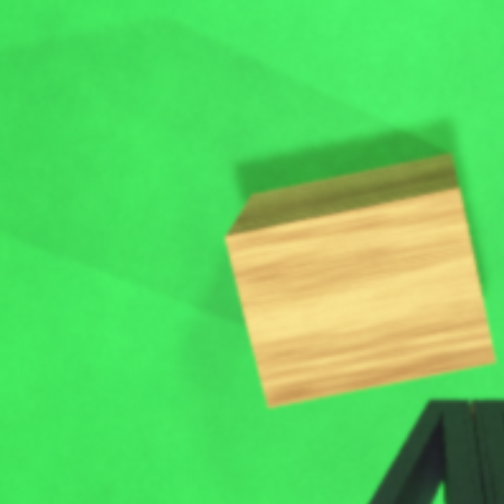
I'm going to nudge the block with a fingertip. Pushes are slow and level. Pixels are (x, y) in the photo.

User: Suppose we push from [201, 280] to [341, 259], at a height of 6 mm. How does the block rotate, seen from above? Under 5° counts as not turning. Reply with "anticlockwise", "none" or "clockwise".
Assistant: none

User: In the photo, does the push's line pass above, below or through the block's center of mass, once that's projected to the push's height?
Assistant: Through it

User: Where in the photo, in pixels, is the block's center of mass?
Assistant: [365, 272]

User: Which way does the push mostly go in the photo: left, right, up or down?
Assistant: right
